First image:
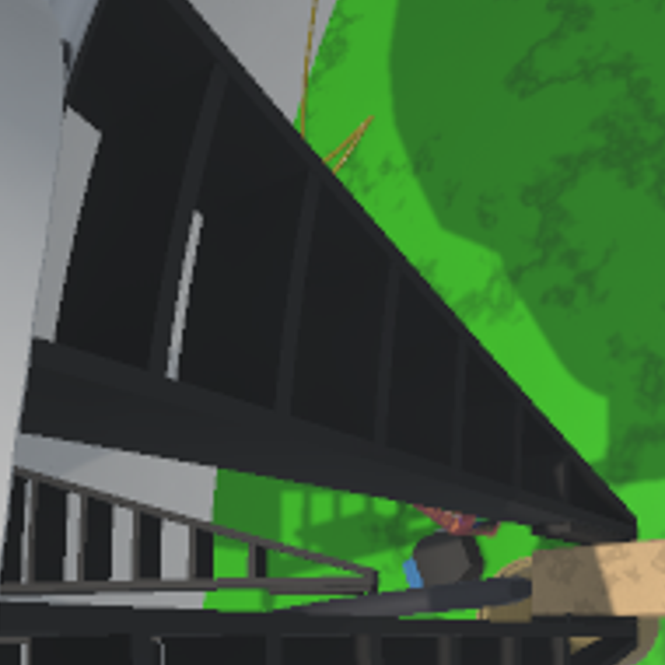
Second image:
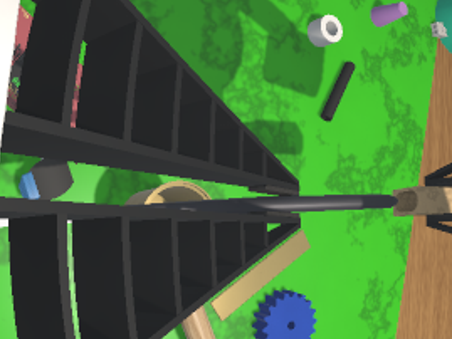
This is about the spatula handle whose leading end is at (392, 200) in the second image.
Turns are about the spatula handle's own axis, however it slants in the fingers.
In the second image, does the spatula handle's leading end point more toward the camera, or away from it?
away

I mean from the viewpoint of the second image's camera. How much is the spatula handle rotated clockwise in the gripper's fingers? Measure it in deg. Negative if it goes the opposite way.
7.7
